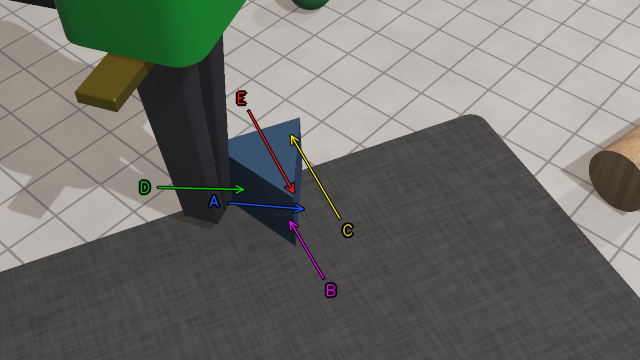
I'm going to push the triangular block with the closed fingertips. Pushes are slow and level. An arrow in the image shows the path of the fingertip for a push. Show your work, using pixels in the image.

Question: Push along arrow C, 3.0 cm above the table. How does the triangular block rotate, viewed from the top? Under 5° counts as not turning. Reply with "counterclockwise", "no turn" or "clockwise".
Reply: Center of mass: (270, 177)
Path: (339, 218) to (291, 135)
Looking along the push, its line passes 1.8 cm right of the center of mass.
Pushing on the right turns it counterclockwise.
Answer: counterclockwise
